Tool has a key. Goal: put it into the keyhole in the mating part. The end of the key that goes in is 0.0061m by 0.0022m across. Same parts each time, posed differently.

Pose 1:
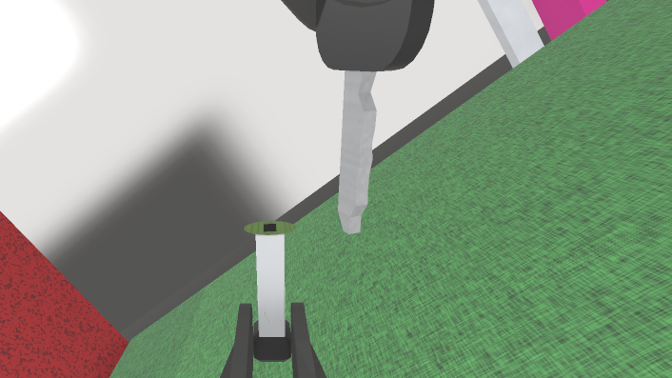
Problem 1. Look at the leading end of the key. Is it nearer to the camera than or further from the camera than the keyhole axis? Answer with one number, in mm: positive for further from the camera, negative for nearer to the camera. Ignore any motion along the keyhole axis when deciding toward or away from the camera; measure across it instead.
-26.7

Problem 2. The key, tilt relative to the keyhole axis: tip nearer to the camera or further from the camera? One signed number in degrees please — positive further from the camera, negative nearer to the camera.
5
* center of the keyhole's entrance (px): (269, 227)
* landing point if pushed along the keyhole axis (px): (349, 267)
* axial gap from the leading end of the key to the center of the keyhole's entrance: 6.5 mm

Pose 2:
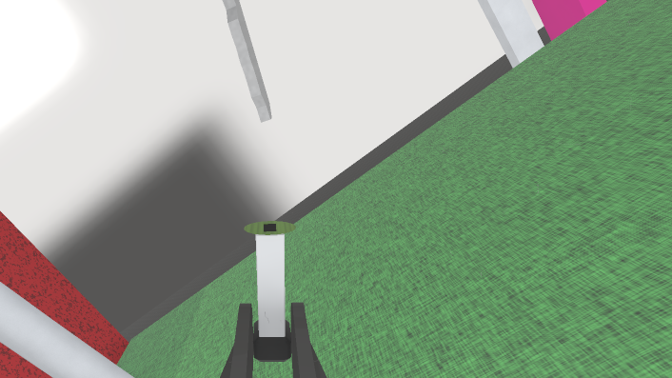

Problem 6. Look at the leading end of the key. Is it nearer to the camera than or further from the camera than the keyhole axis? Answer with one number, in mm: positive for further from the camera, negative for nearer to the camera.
-0.1

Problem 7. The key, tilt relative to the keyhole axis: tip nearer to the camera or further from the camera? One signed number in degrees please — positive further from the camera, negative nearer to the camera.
3
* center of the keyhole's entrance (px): (269, 227)
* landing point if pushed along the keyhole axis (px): (268, 227)
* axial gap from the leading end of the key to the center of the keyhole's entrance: 23.8 mm

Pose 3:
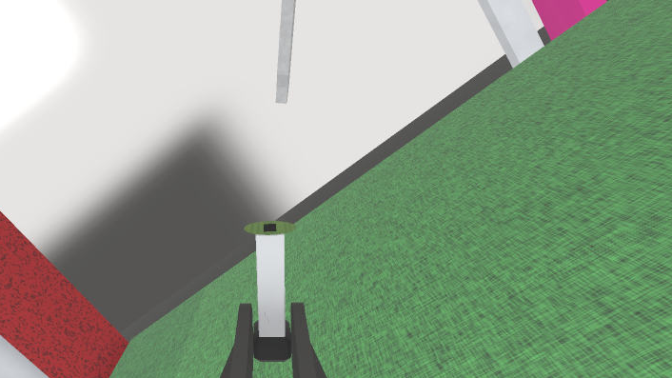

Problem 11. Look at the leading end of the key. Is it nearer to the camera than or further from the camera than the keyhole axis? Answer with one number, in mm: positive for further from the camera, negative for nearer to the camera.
-5.7

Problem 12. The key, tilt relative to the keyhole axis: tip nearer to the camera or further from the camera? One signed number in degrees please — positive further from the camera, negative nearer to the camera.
9
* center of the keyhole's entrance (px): (269, 227)
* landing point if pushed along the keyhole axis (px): (282, 234)
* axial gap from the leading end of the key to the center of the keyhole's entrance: 27.3 mm

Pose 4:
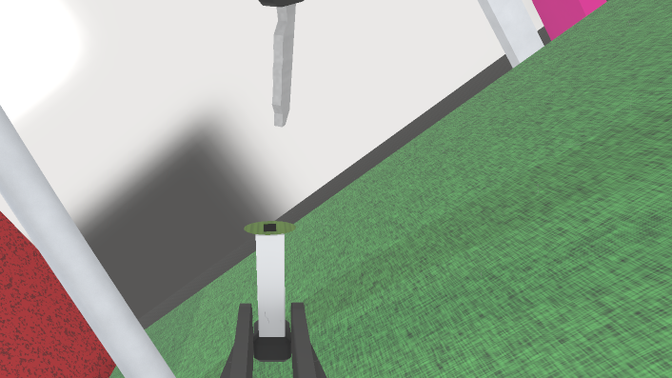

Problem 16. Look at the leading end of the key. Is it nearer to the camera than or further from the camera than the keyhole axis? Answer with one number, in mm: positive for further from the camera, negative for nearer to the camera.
11.4

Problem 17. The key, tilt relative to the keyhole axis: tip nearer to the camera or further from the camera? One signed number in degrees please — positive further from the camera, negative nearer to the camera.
15
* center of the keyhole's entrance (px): (269, 227)
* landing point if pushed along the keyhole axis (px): (280, 215)
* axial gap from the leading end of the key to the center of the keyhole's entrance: 22.1 mm

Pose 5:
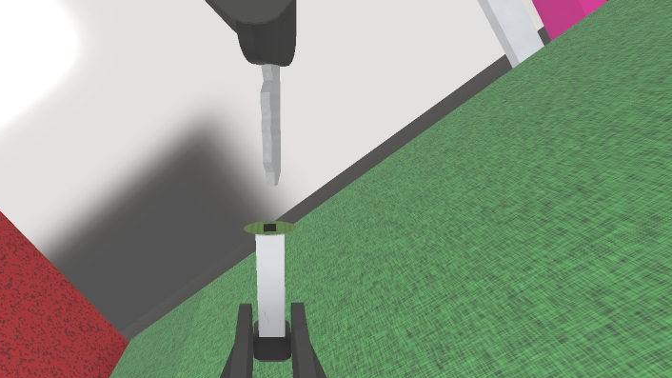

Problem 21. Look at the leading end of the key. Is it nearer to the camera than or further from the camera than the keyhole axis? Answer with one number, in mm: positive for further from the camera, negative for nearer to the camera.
1.5

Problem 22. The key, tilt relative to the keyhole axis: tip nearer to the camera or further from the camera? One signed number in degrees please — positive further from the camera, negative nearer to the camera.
-1
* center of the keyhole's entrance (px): (269, 227)
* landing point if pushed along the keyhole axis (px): (272, 226)
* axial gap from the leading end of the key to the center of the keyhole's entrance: 9.6 mm

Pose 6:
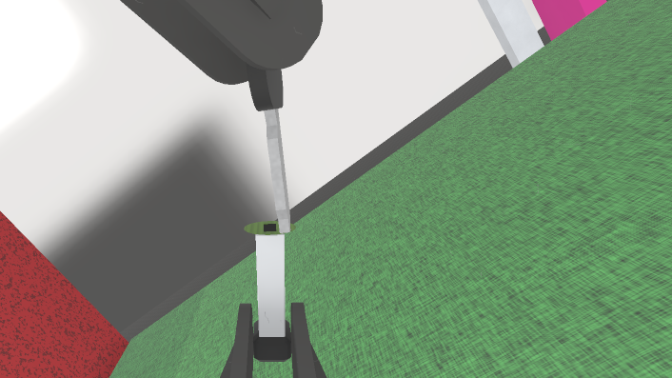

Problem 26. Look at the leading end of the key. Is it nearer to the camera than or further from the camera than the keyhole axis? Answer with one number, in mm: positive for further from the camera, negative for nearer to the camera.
-7.8

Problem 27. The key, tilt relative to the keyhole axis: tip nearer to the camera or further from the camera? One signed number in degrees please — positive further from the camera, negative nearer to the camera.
-1
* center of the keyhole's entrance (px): (269, 227)
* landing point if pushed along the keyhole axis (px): (285, 236)
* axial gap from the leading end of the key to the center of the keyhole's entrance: 1.2 mm

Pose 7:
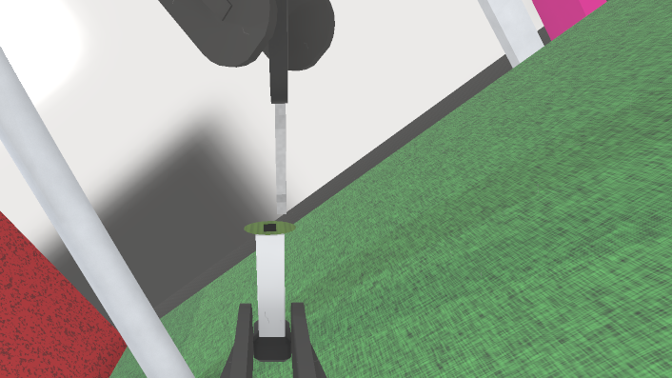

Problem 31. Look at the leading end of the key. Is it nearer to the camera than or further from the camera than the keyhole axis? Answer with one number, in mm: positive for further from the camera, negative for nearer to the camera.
1.7

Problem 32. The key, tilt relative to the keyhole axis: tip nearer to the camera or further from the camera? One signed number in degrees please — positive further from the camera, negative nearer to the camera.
8
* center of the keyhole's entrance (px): (269, 227)
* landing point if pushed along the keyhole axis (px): (281, 225)
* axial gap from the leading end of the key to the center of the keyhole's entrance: 3.0 mm
